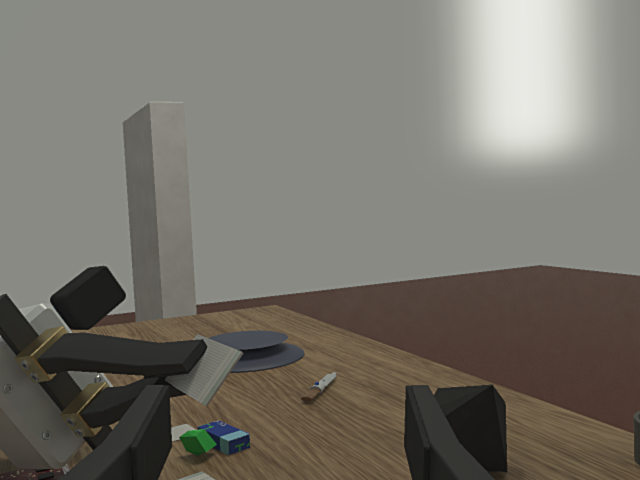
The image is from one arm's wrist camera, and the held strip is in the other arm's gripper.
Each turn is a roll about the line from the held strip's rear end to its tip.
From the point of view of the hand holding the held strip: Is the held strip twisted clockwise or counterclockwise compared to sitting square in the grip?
clockwise
